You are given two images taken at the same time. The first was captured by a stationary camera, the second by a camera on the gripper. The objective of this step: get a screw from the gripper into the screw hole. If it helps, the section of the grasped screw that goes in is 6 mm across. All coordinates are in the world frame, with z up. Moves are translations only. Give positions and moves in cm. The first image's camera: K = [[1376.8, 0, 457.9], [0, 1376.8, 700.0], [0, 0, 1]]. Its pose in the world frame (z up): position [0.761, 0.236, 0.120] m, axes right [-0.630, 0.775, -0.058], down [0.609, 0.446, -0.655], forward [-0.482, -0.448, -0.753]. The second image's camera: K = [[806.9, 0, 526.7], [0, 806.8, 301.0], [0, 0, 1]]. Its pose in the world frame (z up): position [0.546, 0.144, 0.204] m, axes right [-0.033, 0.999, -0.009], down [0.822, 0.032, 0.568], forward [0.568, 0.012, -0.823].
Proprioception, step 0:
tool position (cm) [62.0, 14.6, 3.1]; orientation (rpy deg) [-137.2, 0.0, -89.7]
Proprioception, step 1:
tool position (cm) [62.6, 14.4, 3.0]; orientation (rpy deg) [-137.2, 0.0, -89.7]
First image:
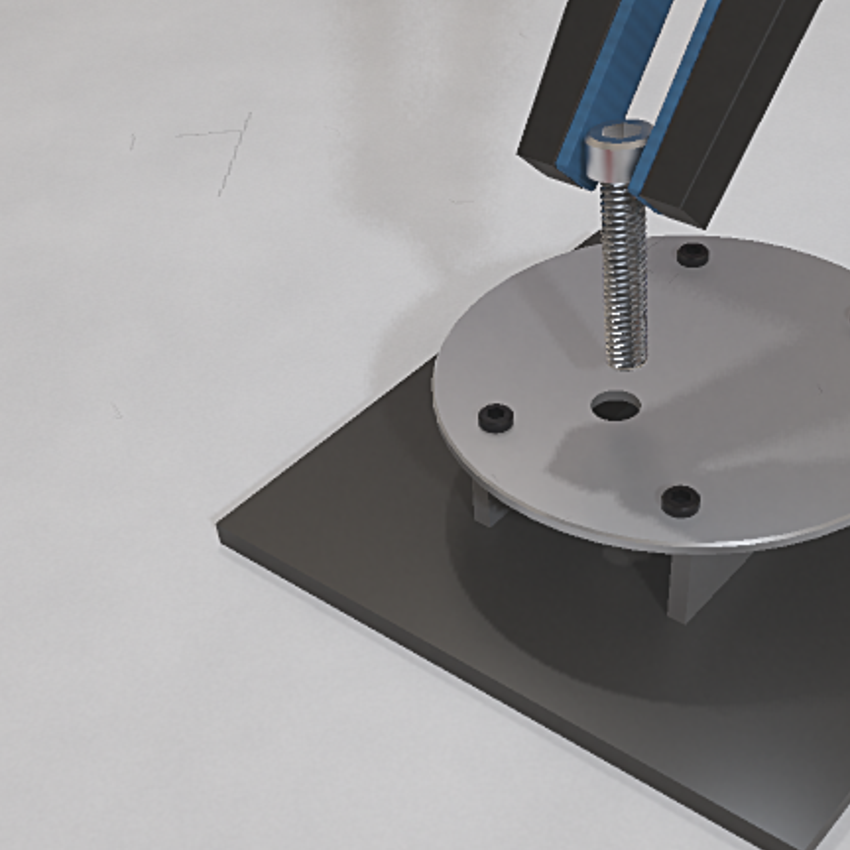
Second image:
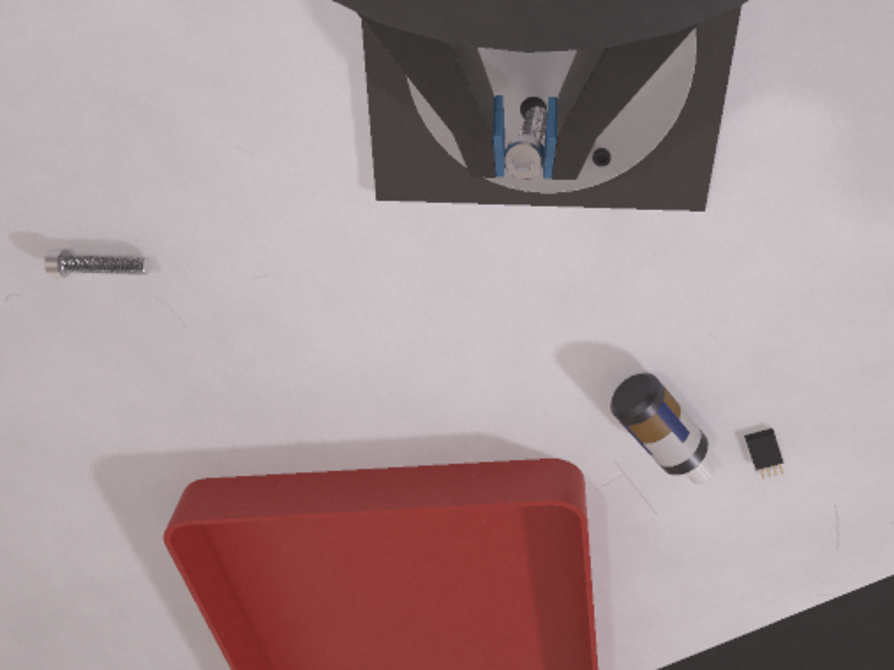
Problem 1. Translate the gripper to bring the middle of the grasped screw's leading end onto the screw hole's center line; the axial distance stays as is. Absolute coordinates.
[62.7, 14.3, 3.0]
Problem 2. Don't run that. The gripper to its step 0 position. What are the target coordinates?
[62.0, 14.6, 3.1]
